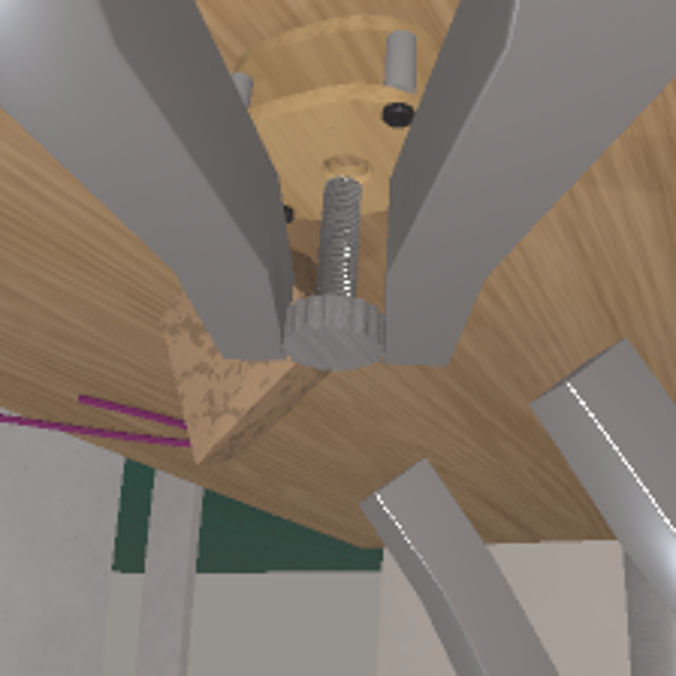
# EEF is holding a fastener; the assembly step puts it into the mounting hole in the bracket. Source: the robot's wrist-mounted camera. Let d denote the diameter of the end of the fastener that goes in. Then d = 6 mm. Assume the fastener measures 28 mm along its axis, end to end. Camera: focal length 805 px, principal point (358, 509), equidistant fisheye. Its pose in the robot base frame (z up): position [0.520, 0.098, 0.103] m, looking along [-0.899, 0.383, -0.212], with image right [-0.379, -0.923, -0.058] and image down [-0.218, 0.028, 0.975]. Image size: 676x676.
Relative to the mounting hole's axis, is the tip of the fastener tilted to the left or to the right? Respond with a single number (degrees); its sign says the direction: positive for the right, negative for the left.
-1

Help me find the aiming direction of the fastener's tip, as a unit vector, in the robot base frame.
[-0.03, 0.03, -1.00]

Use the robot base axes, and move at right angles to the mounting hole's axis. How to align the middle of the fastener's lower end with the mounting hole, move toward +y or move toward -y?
+y

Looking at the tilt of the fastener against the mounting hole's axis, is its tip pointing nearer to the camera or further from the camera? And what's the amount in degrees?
Further, 2 degrees

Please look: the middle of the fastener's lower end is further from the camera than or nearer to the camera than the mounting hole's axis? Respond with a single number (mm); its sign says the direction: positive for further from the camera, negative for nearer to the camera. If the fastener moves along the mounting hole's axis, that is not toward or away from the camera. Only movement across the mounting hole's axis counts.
-10.2

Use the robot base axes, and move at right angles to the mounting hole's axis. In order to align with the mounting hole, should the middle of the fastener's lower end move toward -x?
Yes

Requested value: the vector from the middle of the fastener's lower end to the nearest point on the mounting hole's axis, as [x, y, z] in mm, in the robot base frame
[-9.4, 4.1, 0.0]

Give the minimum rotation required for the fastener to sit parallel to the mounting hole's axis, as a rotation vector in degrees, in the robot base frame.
[-2, -1, 0]
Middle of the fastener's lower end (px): (343, 186)
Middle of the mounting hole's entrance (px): (347, 170)
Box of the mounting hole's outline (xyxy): [325, 158, 368, 182]
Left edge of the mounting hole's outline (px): (325, 168)
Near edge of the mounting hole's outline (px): (348, 158)
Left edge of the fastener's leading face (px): (324, 185)
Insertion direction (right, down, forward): [0.06, -0.98, 0.21]
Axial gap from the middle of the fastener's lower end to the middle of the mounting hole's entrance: 10.7 mm
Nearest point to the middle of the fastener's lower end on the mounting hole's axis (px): (342, 222)
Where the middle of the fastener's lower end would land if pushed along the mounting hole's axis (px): (347, 133)
